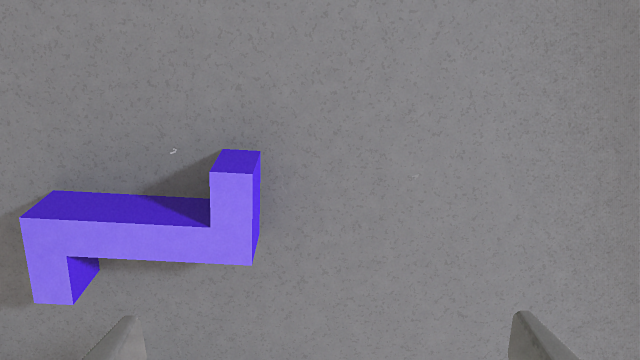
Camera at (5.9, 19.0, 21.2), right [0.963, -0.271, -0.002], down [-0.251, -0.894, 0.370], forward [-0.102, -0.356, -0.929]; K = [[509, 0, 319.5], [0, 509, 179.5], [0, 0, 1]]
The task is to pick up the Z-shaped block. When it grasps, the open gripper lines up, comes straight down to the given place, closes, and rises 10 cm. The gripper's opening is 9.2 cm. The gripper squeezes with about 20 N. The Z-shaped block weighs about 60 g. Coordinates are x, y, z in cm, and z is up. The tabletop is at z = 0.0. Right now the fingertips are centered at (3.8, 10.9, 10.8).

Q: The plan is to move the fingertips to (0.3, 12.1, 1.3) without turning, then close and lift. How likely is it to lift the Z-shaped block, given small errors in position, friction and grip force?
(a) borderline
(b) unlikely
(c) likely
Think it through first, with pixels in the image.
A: Open fingertips: (128, 186) and (345, 182)
Their height above the table: 1.3 cm
Way in: clear.
The fingers overlap it by 1.6 cm from their tips.
Width at the pads: 1.7 cm
Once gripped, the pads press on it head-on.
Weight: about 60 g
Center of mass: (148, 226), 4.4 cm horizontally from the middle of where it's gripped
The pads can hold that.
Answer: c

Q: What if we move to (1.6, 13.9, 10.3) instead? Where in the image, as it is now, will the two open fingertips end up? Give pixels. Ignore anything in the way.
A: (16, 248) and (393, 243)

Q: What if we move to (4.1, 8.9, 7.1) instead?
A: (210, 310) and (487, 307)

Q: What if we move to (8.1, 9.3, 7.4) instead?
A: (323, 277) and (617, 273)
